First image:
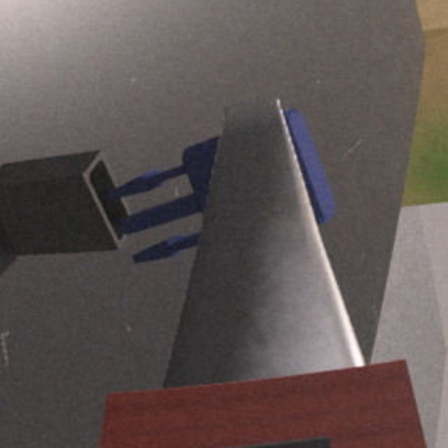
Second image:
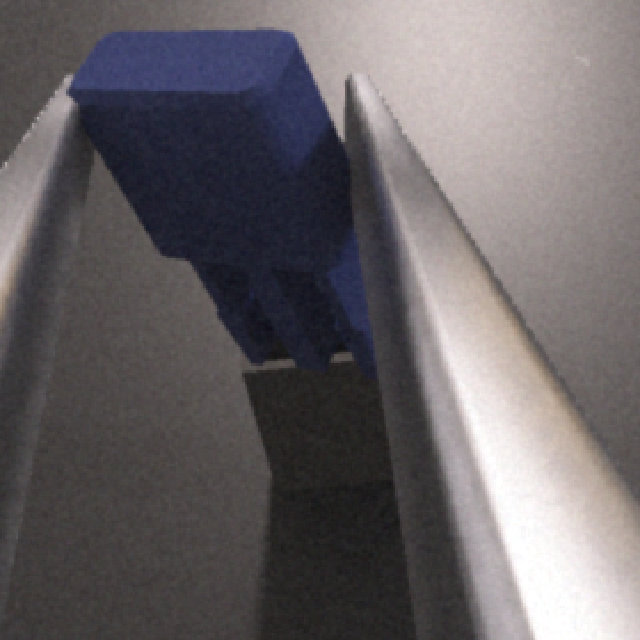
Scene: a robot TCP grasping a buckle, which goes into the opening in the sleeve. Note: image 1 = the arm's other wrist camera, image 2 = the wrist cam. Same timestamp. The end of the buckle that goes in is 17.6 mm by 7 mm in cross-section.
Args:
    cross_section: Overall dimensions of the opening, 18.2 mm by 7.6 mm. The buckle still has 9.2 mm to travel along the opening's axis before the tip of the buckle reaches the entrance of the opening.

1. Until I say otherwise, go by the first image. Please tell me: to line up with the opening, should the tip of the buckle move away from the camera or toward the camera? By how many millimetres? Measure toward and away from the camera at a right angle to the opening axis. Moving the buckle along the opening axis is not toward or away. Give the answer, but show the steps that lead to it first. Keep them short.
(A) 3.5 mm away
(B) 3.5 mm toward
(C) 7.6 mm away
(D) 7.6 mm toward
The first image: leading end at (130, 223), opening at (110, 200)
The second image: leading end at (324, 347), opening at (327, 329)
Let g be the gap along the axis, d the offset away from the first image's camera, and s the offset downward in the first image
s ≈ 5.5 mm
In the first image it looks 3.5 mm out along the axis: 0.84 g + 0.54 d - 0.01 s = 3.5
In the second image it looks -0.6 mm across the axis (right is positive): 0.64 d + 0.77 s = -0.6
Solving: g = 9.1 mm, d = -7.6 mm
So: C
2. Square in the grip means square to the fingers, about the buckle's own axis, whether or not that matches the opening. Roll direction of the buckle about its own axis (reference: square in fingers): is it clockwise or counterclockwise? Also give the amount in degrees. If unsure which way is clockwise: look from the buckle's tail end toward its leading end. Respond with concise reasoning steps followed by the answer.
Across its leading end, its midline runs from (116, 188) to (143, 259)
Square in the fingers, that would run from (109, 195) to (150, 251)
So it's rolled about 25° clockwise
So: clockwise, 25°
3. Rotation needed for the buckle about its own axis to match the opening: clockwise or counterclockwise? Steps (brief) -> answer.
Across its leading end, its midline runs from (116, 188) to (143, 259)
Matched to the opening, that would run from (109, 194) to (150, 252)
So it's rolled about 24° clockwise
So: counterclockwise
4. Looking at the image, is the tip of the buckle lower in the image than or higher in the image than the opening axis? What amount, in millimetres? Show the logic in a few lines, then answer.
Leading end at (130, 223), opening at (110, 200)
Gap along the axis ≈ 9.2 mm
Pushed straight in, it lands at (93, 226)
Its miss has a component of 25.1 px down in the image
Scale that way ≈ 4.56 px/mm
Offset = 25.1 / 4.56 = 5.5 mm
So: lower, 5.5 mm
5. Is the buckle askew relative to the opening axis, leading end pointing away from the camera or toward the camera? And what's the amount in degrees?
away, 4°
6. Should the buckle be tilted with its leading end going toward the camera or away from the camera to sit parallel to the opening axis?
toward
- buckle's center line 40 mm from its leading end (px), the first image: (300, 167)
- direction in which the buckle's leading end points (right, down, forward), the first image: [-0.84, 0.32, 0.44]
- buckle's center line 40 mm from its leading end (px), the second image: (184, 81)
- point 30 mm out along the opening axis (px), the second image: (293, 155)
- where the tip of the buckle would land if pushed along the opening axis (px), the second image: (333, 392)
